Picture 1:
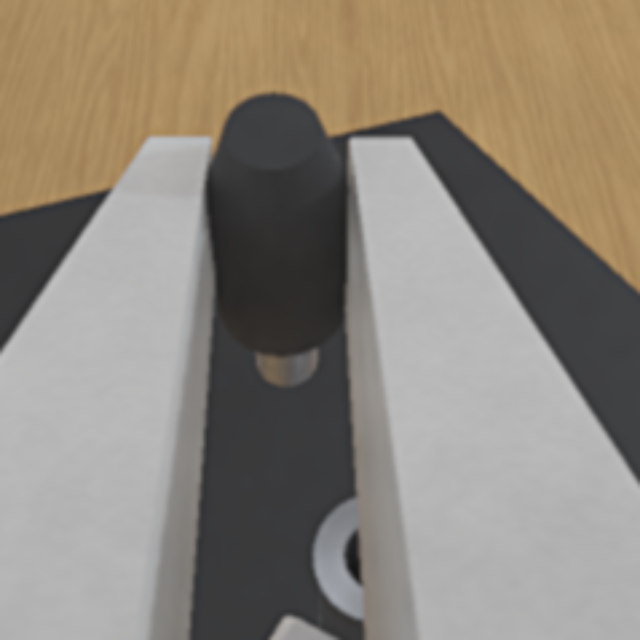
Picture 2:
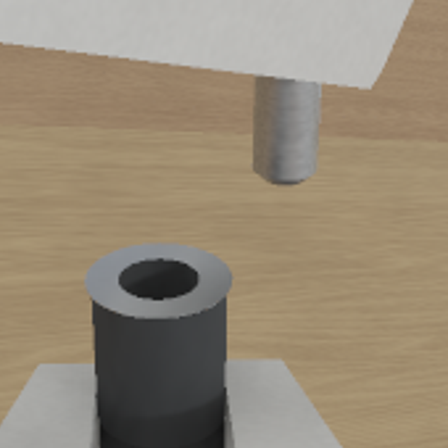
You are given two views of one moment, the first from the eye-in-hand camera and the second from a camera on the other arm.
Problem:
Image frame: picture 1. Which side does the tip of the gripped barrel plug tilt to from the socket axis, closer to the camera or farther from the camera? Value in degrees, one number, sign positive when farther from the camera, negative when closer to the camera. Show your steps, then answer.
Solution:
Tip at [287, 363]
30 mm back along its center line: [274, 164]
If it were straight, that would be at [279, 168]
The difference has a component of 3.5 px farther from the camera
At about 10.7 px/mm, that's 3.5 / 10.7 = 0.3 mm
Its tail end leans asin(0.3 / 30) = 1° that way, so its tip points closer to the camera
Answer: -1

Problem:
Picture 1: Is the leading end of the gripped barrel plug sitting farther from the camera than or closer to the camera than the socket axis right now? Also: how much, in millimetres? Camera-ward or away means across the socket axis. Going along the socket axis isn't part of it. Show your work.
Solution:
Picture 1: tip at [287, 363], socket at [379, 556]
Picture 2: tip at [284, 176], socket at [158, 279]
Let g be the gap along the axis, d the offset away from picture 1's camera, and s the offset to the right in picture 1
s ≈ -8.3 mm
In picture 1 it looks 16.0 mm out along the axis: 0.36 g + 0.93 d + 0.09 s = 16.0
In picture 2 it looks 8.6 mm out along the axis: 0.86 g + 0.27 d - 0.43 s = 8.6
Solving: g = 0.2 mm, d = 17.9 mm
Answer: Farther, 17.9 mm

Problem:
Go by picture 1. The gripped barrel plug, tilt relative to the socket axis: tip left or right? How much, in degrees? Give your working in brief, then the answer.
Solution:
Tip at [287, 363]
30 mm back along its center line: [274, 164]
If it were straight, that would be at [279, 168]
The difference has a component of 5.3 px left
At about 13.3 px/mm, that's 5.3 / 13.3 = 0.4 mm
Its tail end leans asin(0.4 / 30) = 1° that way, so its tip points right
Answer: Right, 1 deg
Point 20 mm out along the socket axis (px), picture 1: [388, 452]
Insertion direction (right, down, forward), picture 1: [-0.01, 0.62, 0.78]
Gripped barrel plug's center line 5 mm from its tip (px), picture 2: [286, 121]
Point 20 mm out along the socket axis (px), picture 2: [153, 19]
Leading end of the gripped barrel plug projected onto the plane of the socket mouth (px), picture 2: [284, 178]
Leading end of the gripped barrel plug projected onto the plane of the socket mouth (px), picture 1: [287, 364]
